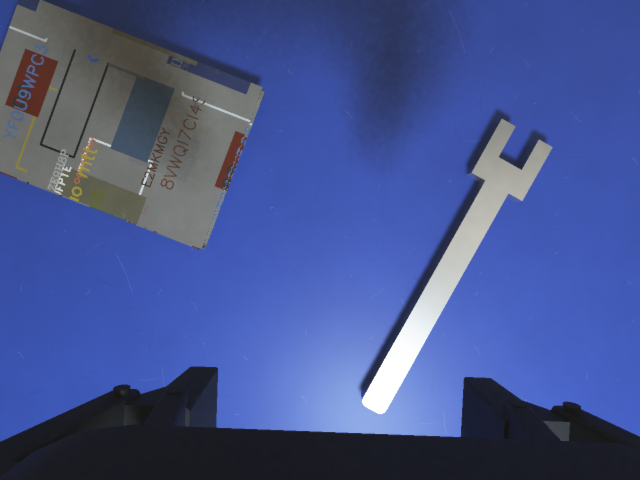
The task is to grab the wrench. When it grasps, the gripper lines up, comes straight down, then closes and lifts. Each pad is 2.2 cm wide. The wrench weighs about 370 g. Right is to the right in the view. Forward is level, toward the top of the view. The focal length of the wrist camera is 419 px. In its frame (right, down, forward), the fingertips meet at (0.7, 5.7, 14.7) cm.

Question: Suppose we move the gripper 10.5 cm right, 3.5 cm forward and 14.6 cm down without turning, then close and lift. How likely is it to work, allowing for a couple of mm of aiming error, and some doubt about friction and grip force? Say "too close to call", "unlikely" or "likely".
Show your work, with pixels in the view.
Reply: Open fingertips: (418, 262) and (542, 267)
Their height above the table: 0.4 cm
Way in: clear.
The fingers overlap it by 0.6 cm from their tips.
Width at the pads: 2.5 cm
Once gripped, the pads press on it head-on.
Weight: about 370 g
Center of mass: (453, 259), 0.4 cm horizontally from the middle of where it's gripped
The pads can hold that.
Answer: likely

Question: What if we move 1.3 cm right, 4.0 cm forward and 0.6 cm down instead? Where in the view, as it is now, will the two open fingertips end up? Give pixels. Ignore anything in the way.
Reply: (257, 283) and (494, 293)

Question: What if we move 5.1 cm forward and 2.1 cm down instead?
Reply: (229, 248) and (445, 257)
